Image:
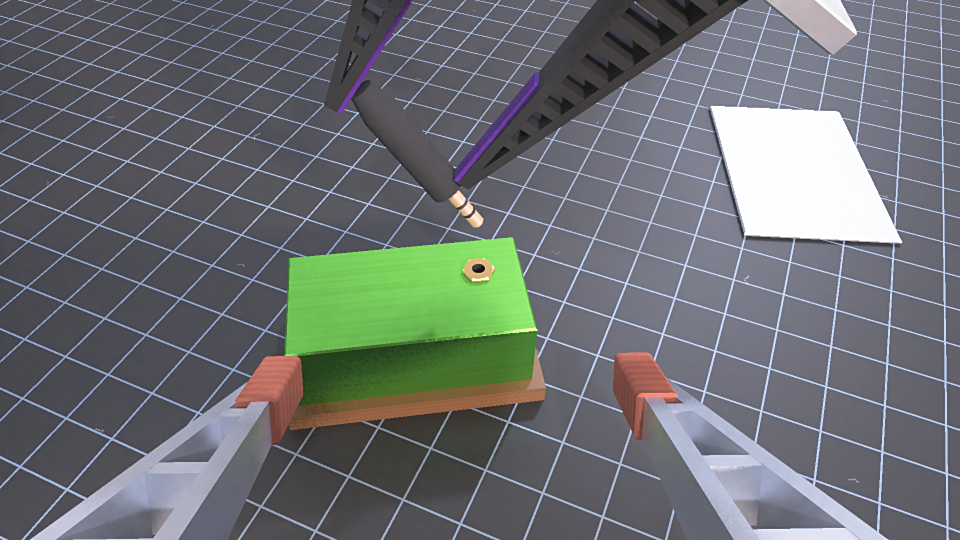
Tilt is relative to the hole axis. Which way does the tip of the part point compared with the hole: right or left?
Right
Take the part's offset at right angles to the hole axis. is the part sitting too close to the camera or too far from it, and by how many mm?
too close to the camera, 1.0 mm
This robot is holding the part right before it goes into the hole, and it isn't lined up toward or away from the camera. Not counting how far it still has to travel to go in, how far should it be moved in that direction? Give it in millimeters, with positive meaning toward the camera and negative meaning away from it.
-1.0 mm
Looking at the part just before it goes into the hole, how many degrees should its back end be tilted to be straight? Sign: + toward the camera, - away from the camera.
+3°
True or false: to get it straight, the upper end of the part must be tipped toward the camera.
True
